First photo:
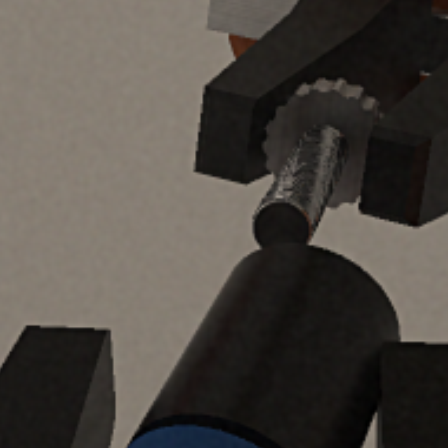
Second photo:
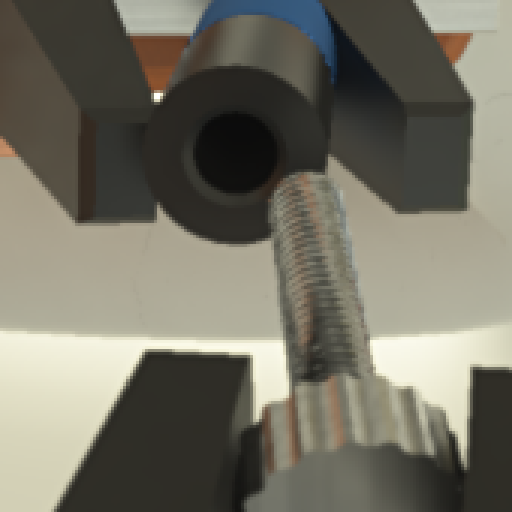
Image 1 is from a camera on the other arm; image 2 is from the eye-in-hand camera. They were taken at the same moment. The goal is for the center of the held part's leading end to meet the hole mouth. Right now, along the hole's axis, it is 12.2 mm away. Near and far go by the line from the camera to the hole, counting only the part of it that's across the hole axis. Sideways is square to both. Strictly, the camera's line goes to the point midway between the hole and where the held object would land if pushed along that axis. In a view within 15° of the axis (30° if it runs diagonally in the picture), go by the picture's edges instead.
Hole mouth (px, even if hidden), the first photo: (309, 321)
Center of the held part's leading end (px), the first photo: (281, 229)
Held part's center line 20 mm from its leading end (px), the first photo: (312, 171)
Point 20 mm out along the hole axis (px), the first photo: (369, 199)
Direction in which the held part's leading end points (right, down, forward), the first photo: [-0.18, 0.20, -0.96]
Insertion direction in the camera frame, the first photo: [-0.32, 0.44, -0.84]
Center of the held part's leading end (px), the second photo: (306, 202)
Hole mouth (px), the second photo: (235, 156)
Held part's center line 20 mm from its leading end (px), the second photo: (330, 367)
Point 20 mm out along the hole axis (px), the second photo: (213, 232)
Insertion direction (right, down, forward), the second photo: [-0.01, -0.19, 0.98]
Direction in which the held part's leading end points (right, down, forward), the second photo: [-0.13, -0.45, 0.88]
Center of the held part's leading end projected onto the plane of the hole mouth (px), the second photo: (311, 158)
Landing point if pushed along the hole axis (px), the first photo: (238, 305)

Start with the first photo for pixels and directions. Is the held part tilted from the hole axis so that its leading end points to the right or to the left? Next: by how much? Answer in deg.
1° right

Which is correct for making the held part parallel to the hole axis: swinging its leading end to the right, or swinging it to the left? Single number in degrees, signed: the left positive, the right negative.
+1

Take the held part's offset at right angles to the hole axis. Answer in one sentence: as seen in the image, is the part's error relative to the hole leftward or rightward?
Its error is leftward.

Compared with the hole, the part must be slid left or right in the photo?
Right

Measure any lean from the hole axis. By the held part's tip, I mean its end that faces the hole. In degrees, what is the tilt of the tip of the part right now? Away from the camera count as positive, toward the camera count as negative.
-18°
